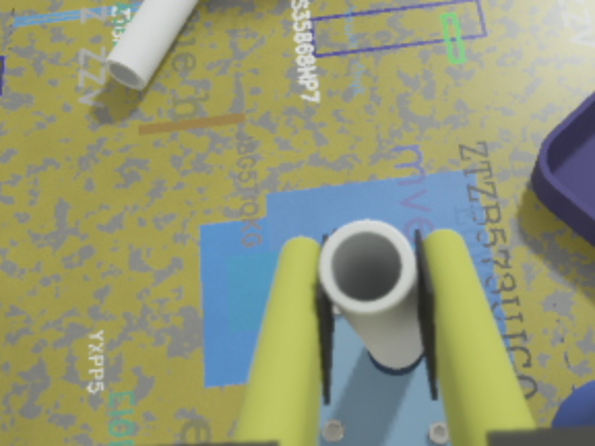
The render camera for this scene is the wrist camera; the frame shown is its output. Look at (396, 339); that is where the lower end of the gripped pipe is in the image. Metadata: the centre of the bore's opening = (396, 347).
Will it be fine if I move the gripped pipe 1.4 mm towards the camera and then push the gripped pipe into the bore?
No. Tilt the gripped pipe's tail end 3° right and 10° away from the camera, pivoting on its tip. Then make that move, and guide it straight in.
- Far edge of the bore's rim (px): (396, 319)
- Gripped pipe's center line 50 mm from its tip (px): (385, 313)
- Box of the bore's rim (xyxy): [367, 320, 424, 375]
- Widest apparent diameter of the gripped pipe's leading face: 57 px
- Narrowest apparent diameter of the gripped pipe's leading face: 56 px
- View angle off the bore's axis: 16°
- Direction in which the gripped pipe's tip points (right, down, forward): [0.11, 0.26, 0.96]
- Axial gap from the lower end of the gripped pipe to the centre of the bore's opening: 3.6 mm
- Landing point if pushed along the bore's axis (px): (396, 343)
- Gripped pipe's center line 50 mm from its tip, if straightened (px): (397, 279)
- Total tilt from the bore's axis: 10°
